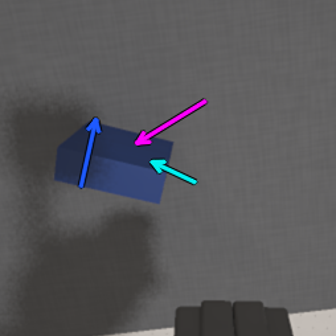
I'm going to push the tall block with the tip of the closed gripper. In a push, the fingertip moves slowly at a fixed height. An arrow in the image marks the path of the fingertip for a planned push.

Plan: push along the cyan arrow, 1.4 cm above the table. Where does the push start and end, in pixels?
From [194, 182] to [152, 162]

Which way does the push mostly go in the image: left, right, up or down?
left

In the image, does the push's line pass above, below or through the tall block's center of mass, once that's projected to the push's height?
Through it

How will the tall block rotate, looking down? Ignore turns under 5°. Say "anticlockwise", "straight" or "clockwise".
straight
